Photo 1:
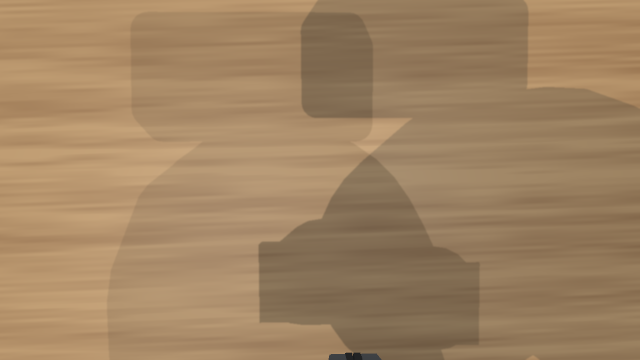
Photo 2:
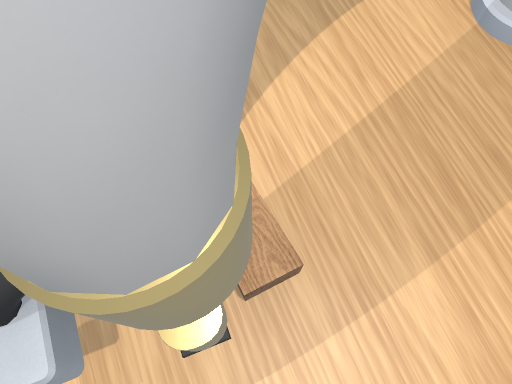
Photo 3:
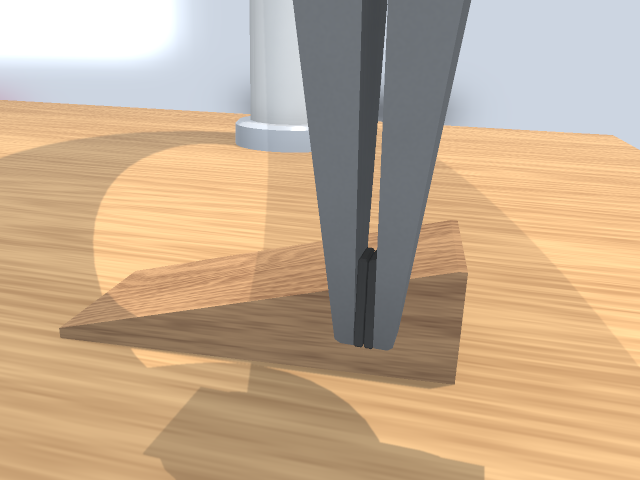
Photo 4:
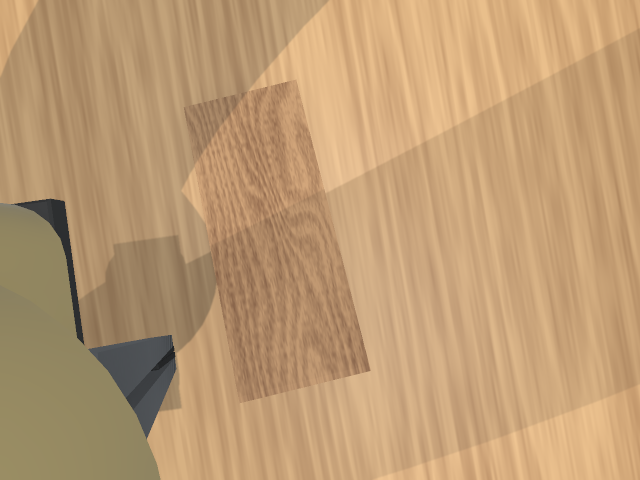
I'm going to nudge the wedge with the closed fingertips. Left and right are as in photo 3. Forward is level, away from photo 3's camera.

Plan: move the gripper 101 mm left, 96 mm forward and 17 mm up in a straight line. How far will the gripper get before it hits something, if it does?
All the way
